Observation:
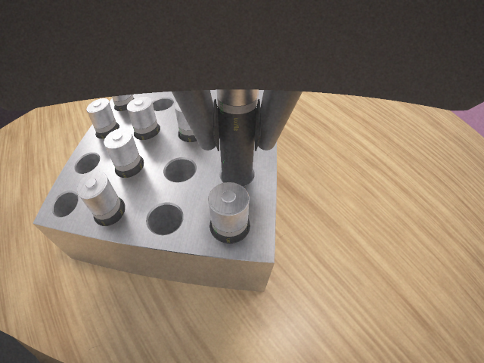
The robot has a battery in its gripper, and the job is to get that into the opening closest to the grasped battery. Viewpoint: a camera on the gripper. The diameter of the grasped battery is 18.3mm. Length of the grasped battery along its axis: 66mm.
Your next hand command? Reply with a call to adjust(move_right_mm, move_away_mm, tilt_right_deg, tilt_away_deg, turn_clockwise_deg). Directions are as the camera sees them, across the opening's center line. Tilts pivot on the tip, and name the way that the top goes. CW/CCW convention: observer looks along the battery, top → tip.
adjust(0.0, -0.1, 0, 0, 0)
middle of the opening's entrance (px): [237, 173]
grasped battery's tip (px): [237, 168]
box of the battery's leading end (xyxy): [221, 157, 252, 180]
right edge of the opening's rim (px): [253, 173]
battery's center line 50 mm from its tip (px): [237, 94]
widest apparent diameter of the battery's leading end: 31 px
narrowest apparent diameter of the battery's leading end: 23 px
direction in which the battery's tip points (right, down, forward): [0.00, 0.63, 0.77]
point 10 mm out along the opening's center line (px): [237, 162]
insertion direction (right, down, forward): [0.00, 0.63, 0.77]
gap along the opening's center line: 4.9 mm
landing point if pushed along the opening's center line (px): [237, 173]
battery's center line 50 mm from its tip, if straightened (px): [237, 94]
